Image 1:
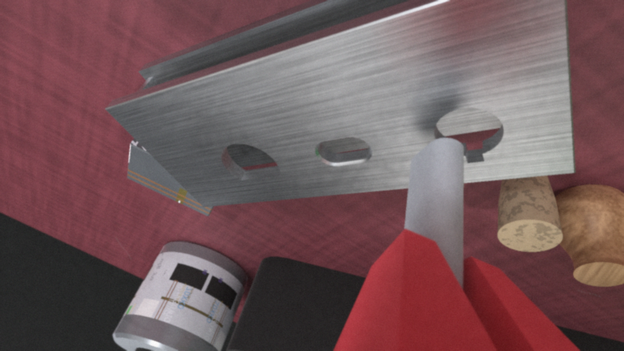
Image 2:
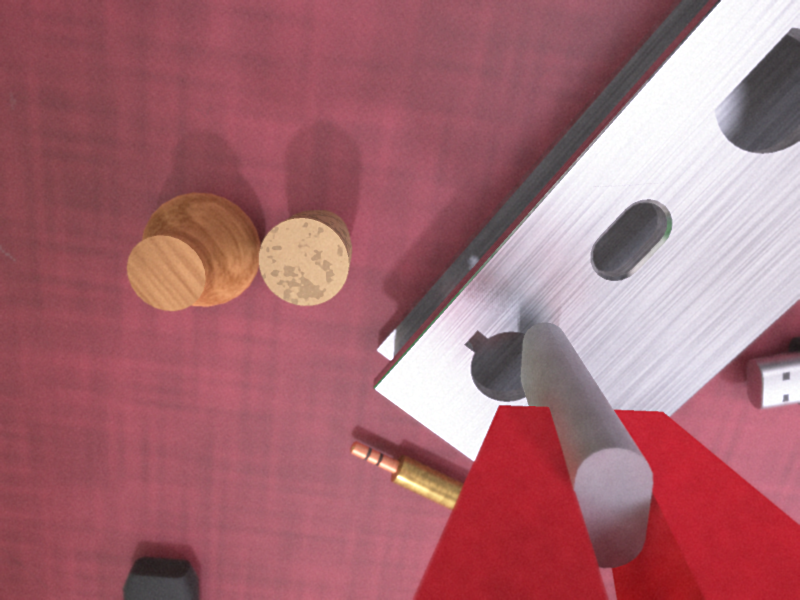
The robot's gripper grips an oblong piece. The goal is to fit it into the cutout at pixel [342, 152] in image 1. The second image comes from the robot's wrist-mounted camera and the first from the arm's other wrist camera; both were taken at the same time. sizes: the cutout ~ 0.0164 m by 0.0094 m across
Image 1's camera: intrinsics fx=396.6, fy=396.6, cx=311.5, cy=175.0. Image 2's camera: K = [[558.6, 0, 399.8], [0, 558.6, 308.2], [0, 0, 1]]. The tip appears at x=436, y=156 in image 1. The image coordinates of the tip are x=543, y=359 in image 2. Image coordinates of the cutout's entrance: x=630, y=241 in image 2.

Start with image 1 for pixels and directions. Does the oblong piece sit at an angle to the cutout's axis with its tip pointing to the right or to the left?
left
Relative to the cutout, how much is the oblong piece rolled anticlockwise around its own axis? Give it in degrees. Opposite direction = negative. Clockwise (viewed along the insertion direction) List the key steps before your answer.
Across its tip, its midline runs from x=422, y=149 to x=450, y=162
Matched to the cutout, that would run from x=431, y=145 to x=440, y=165
So it's rolled about 39° anticlockwise
Answer: 39
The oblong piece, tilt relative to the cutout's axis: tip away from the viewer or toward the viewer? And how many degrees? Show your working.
Tip at x=436, y=156
20 mm back along its center line: x=432, y=227
If it were straight, that would be at x=429, y=222
The difference has a component of 5.2 px away from the viewer
At about 2.67 px/mm, that's 5.2 / 2.67 = 1.9 mm
Its tail end leans asin(1.9 / 20) = 5° that way, so its tip points toward the viewer
Answer: toward, 5°
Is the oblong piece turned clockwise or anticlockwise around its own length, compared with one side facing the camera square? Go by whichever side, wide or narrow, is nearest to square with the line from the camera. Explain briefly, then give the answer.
Across its tip, its midline runs from x=422, y=149 to x=450, y=162
Square to the camera, that would run from x=418, y=155 to x=453, y=156
So it's rolled about 35° clockwise
Answer: clockwise
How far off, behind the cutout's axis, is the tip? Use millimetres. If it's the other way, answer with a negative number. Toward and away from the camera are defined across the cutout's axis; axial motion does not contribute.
-13.4
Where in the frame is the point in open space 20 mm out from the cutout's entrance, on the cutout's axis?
x=326, y=206
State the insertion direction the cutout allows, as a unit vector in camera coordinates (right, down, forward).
[0.27, -0.75, 0.61]
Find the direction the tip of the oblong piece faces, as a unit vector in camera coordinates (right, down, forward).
[0.21, -0.81, 0.54]
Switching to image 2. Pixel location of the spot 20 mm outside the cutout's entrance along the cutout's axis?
x=678, y=266
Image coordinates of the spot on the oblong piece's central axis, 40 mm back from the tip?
x=591, y=467
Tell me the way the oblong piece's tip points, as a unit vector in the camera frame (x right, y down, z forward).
[0.09, -0.25, 0.96]
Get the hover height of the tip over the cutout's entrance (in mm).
7.4 mm
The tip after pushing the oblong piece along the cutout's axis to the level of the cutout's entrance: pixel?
x=534, y=345
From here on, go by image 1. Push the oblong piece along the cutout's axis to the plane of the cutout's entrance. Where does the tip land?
x=438, y=135
